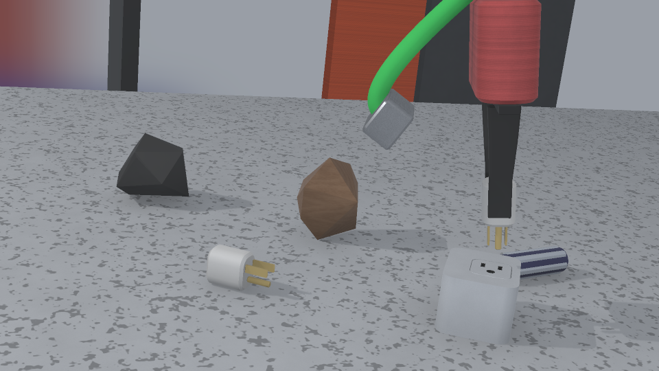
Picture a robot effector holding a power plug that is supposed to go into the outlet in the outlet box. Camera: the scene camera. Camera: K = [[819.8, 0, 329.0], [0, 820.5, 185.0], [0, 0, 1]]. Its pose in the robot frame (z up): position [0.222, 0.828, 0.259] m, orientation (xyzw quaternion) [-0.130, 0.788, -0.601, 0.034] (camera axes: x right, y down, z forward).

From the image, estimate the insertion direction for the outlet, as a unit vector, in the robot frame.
[0.00, 0.00, -1.00]
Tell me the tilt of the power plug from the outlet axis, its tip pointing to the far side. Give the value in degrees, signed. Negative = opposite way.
-0.5
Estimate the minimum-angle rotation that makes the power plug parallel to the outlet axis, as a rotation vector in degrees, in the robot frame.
[-1, -8, 0]
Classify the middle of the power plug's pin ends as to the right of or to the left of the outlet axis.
right
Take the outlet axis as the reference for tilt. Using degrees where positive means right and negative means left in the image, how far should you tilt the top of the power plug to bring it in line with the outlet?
7.6°
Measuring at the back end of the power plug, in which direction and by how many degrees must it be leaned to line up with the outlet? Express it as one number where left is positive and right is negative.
-7.6°
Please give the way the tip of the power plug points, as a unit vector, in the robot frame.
[-0.13, 0.01, -0.99]
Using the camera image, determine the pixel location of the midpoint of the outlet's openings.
(491, 268)
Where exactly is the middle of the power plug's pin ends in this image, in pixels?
(497, 246)
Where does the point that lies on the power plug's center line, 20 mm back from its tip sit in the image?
(498, 220)
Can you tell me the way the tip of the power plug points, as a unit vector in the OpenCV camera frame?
[0.02, 0.97, 0.24]
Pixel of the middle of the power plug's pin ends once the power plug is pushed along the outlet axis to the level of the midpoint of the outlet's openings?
(493, 269)
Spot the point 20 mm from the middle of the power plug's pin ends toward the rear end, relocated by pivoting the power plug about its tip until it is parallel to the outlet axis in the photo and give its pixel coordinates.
(501, 220)
